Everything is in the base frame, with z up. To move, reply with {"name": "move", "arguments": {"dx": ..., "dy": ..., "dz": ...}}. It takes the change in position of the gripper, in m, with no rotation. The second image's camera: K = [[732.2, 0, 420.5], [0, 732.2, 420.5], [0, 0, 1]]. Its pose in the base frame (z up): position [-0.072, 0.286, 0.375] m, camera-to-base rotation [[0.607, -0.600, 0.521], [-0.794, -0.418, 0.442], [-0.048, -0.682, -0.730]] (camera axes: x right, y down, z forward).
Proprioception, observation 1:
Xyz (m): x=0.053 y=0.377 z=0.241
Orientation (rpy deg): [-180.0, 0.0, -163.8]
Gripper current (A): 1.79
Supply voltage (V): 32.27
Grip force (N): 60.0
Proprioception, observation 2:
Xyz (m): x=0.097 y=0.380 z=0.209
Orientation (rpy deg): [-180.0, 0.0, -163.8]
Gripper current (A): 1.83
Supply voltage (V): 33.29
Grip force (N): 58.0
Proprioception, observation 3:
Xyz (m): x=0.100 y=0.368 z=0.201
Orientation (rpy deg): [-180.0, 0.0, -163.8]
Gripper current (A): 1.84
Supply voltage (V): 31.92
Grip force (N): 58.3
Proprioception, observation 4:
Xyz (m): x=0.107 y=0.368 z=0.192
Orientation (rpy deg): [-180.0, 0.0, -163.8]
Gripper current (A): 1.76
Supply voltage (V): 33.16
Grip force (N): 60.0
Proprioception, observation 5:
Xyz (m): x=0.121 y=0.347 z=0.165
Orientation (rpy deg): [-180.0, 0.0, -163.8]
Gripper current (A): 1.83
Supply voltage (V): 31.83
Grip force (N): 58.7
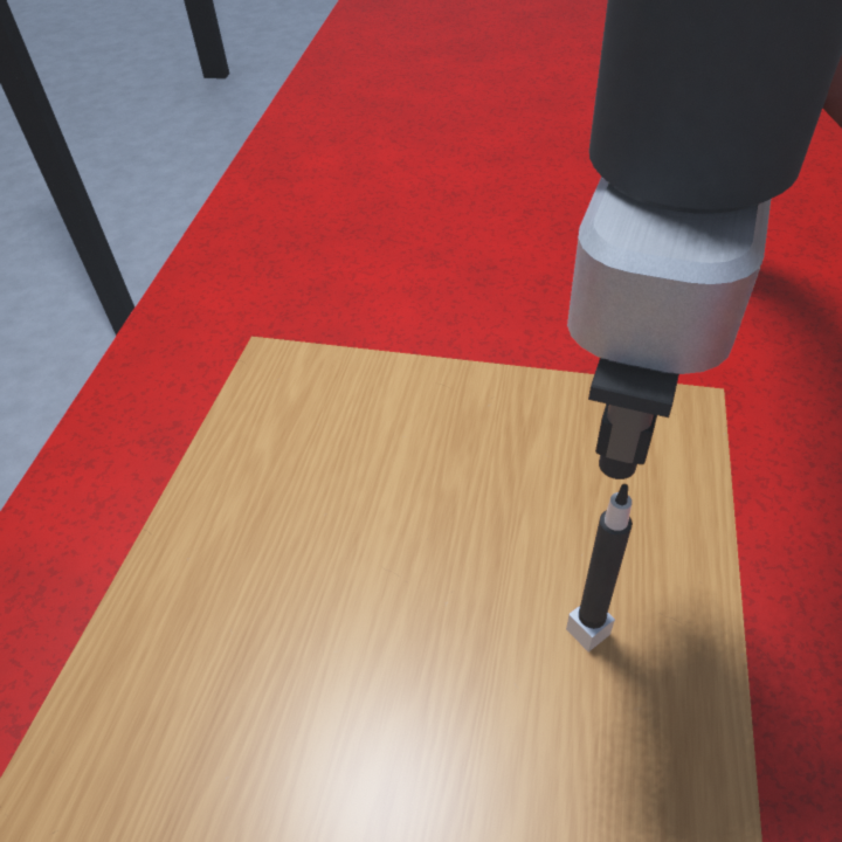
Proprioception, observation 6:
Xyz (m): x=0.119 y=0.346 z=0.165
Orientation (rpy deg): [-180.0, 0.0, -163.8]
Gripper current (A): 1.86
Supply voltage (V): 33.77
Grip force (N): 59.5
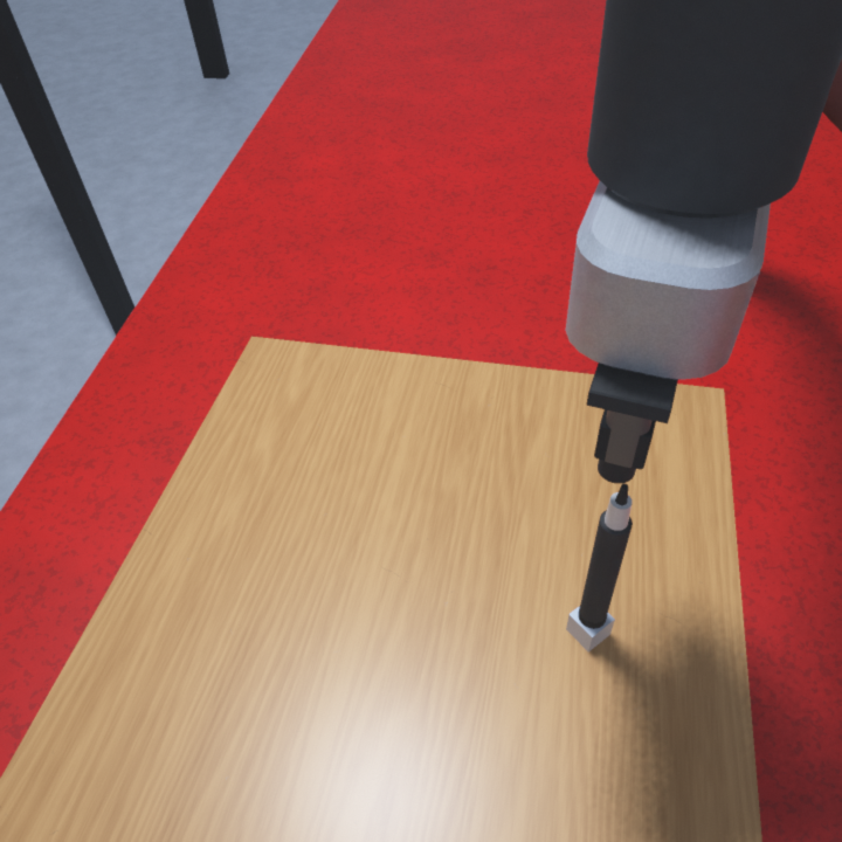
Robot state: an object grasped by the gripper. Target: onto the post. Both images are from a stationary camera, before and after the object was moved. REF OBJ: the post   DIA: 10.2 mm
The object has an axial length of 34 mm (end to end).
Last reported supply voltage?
33.77 V
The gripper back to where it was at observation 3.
{"name": "move", "arguments": {"dx": -0.019, "dy": 0.022, "dz": 0.036}}
